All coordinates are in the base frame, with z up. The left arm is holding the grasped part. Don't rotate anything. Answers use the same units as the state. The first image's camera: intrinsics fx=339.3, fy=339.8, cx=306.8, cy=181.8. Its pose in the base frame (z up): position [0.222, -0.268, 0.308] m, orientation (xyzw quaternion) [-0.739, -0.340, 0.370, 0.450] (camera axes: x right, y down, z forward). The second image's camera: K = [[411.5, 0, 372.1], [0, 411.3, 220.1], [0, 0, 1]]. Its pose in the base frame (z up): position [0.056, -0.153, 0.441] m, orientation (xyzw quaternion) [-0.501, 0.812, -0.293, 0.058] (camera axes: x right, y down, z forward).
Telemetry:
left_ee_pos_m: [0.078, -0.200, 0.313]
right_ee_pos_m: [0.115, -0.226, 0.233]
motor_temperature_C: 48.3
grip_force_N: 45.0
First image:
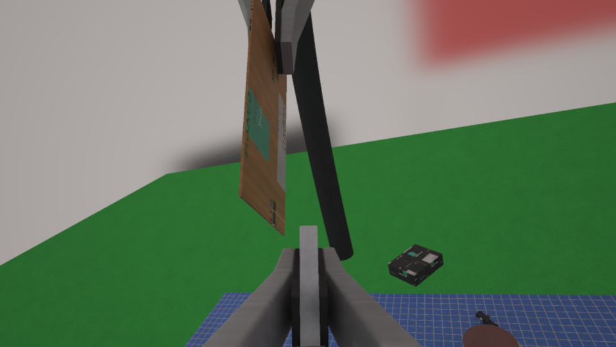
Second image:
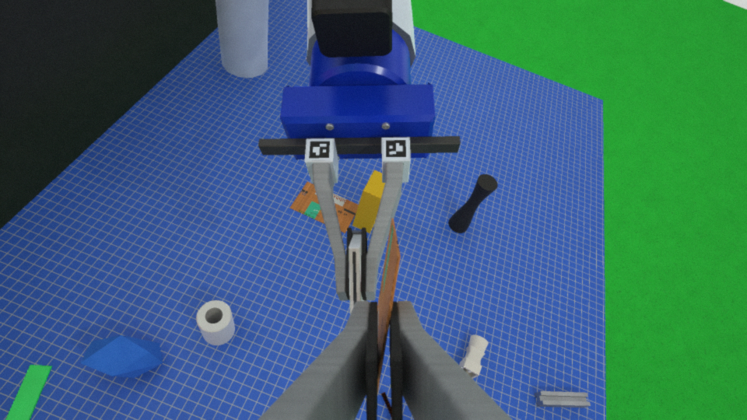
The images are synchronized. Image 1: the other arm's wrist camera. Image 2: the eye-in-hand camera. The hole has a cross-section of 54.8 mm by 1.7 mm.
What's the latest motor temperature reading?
48.3 C
